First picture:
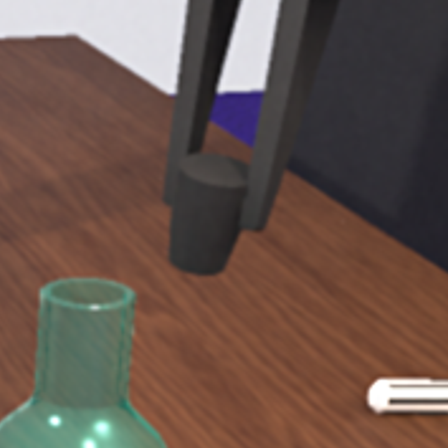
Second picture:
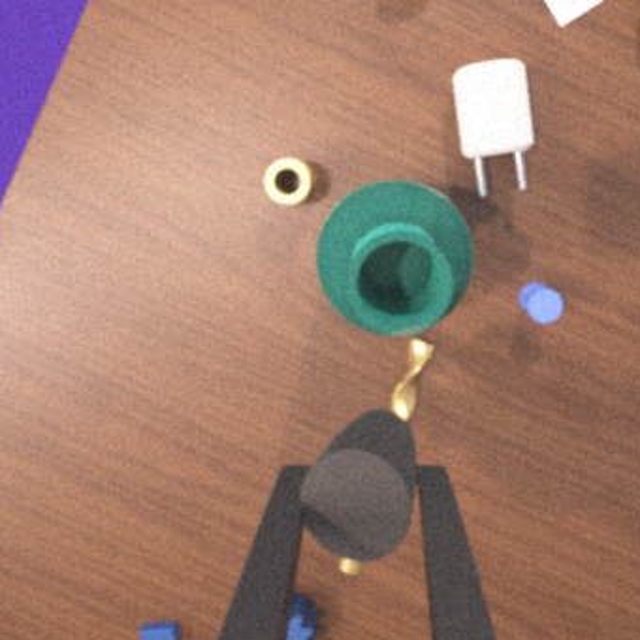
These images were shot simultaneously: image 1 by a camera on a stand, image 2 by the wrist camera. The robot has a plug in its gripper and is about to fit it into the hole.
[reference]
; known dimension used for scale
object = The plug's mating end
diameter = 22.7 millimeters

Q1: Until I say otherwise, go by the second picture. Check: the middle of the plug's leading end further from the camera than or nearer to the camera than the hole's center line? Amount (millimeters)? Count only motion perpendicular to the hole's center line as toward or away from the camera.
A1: further, 41 mm
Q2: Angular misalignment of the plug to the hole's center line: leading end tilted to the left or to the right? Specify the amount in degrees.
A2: right, 10°
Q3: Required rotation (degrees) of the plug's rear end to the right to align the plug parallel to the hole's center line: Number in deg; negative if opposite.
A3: 10
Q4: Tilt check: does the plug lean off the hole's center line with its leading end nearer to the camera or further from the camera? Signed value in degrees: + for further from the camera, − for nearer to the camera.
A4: 2
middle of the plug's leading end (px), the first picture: (196, 262)
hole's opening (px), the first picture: (87, 292)
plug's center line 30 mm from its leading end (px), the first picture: (217, 174)
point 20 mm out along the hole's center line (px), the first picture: (92, 229)
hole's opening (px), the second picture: (400, 284)
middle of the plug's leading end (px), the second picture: (381, 441)
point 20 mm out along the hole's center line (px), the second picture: (403, 299)
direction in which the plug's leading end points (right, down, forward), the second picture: [0.18, -0.06, 0.98]
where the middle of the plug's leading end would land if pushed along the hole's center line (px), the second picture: (381, 436)
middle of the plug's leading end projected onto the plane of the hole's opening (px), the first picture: (196, 271)
